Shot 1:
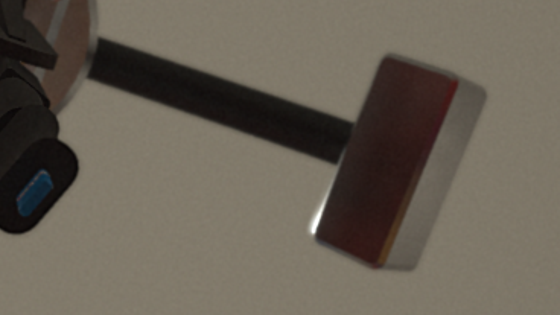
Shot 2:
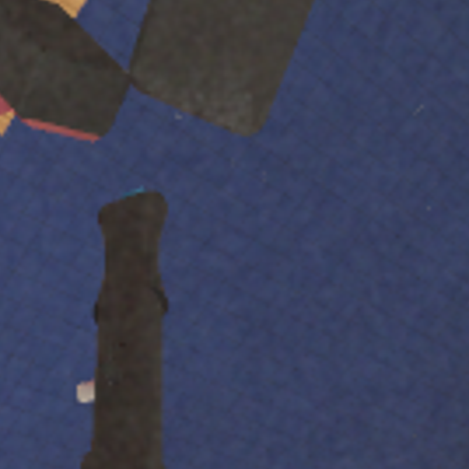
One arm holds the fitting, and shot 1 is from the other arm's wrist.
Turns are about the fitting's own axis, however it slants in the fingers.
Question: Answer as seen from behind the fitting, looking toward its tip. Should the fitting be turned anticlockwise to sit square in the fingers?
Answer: No
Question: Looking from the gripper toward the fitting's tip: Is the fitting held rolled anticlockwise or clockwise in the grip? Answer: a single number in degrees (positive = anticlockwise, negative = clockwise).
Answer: 22
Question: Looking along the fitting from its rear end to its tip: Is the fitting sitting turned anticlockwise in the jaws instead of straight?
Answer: Yes
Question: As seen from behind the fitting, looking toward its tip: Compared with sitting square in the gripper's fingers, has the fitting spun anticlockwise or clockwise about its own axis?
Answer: Anticlockwise
